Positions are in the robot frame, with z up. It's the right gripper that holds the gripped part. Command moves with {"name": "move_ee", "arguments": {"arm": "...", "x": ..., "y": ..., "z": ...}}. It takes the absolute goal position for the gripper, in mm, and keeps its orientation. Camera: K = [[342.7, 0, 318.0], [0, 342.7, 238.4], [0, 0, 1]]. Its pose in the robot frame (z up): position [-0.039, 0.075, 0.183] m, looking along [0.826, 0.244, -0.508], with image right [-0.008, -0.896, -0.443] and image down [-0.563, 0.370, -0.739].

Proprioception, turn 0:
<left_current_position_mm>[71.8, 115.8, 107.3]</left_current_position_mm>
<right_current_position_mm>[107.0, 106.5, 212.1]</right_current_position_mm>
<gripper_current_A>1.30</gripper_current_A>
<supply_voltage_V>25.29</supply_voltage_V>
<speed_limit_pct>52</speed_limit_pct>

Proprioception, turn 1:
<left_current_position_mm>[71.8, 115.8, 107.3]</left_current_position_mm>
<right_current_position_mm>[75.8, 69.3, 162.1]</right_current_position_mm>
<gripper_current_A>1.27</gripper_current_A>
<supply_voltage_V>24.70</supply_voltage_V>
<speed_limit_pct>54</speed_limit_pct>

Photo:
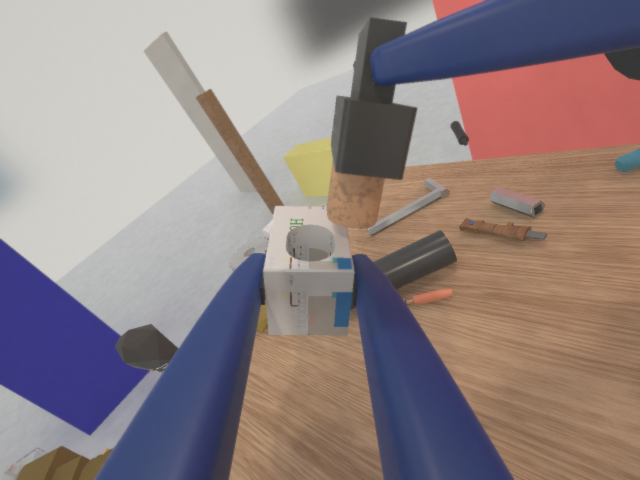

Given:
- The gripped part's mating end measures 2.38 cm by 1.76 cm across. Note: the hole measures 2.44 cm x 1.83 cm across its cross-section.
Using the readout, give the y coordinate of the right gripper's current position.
69.3
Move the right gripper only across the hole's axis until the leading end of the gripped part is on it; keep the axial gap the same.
{"name": "move_ee", "arguments": {"arm": "right", "x": 76.3, "y": 82.0, "z": 168.8}}
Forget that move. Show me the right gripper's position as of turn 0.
[107.0, 106.5, 212.1]
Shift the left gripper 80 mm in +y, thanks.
{"name": "move_ee", "arguments": {"arm": "left", "x": 71.8, "y": 195.8, "z": 107.3}}
